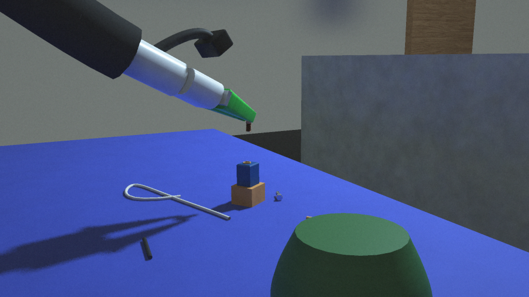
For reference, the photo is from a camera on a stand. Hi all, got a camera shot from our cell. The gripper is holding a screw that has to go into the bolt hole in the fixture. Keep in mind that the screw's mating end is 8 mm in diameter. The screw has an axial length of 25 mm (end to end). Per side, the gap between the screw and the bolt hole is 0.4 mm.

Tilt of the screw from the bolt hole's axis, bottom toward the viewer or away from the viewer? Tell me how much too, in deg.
Hard to tell from this view: probably between 9° toward and 34° away. I'd look again from closer, or from another side.
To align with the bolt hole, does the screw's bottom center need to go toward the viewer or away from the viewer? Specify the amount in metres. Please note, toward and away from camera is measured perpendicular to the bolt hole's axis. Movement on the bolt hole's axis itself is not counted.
Hard to tell from this view: probably between 0.0210 m toward and 0.0050 m away. I'd look again from closer, or from another side.
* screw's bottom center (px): [248, 131]
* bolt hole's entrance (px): [247, 162]
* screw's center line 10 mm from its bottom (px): [248, 124]
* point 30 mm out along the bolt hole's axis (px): [246, 141]
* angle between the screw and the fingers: 66°
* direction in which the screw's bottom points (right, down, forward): [-0.03, 0.98, 0.18]
